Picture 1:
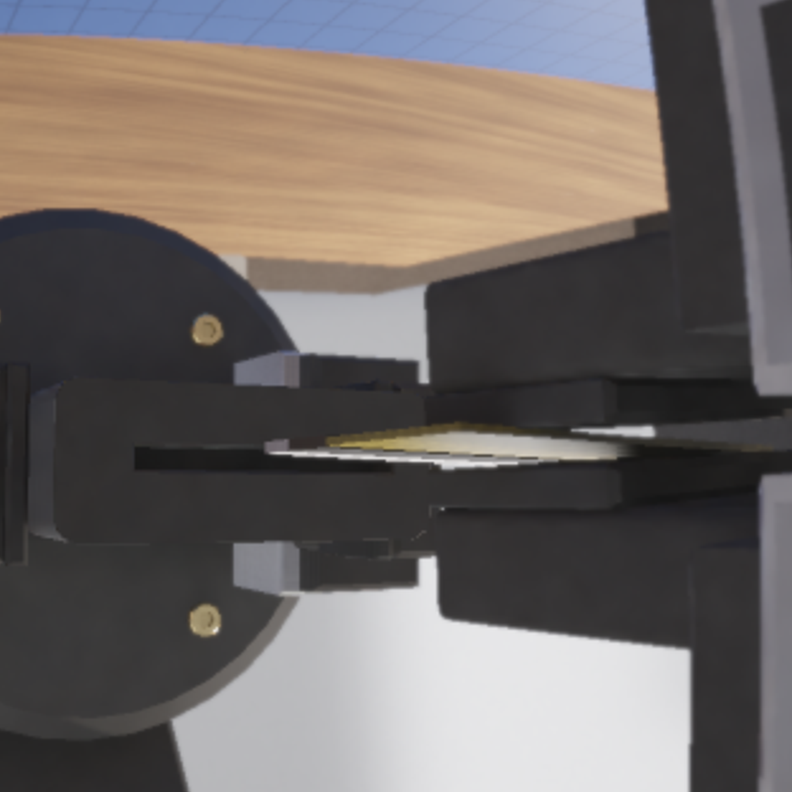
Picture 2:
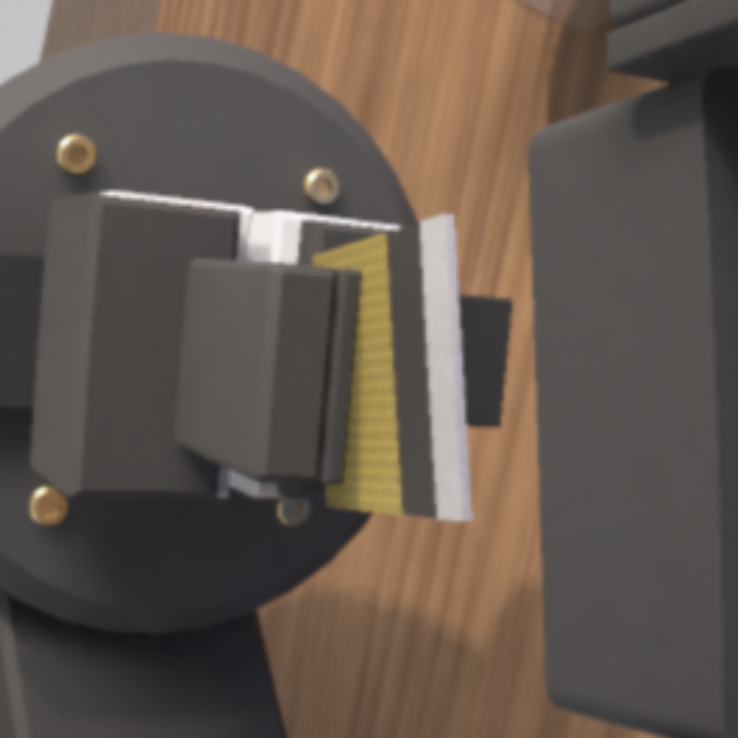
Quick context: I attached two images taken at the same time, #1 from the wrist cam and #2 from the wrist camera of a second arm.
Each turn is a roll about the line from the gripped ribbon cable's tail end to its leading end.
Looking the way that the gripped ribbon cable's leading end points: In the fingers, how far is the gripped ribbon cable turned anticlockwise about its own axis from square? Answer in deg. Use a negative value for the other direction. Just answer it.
-5
